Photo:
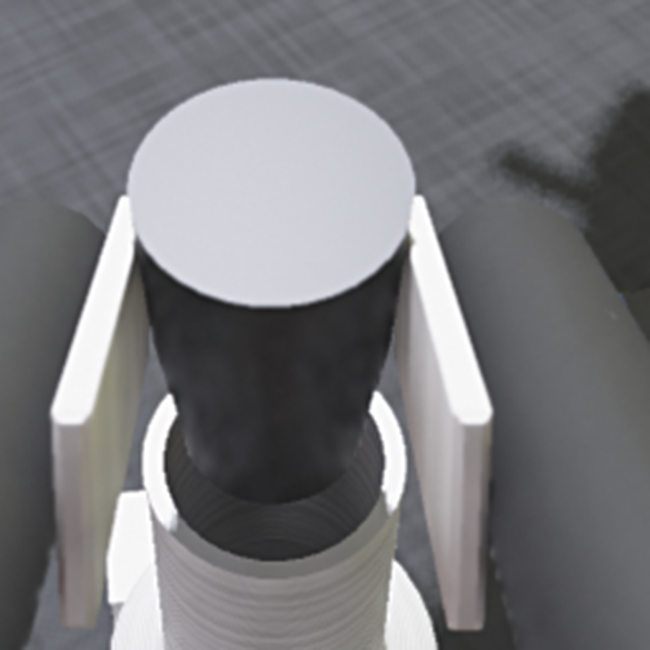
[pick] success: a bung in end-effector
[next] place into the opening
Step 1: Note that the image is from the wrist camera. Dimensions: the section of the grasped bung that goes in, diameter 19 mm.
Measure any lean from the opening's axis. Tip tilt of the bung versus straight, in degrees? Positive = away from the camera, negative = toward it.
+3°
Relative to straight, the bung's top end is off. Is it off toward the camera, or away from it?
toward
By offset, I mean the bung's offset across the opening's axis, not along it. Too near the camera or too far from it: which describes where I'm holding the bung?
Too far from it.
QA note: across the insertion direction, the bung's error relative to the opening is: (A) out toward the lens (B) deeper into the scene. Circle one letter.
B
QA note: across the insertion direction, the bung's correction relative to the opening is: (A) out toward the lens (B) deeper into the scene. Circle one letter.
A
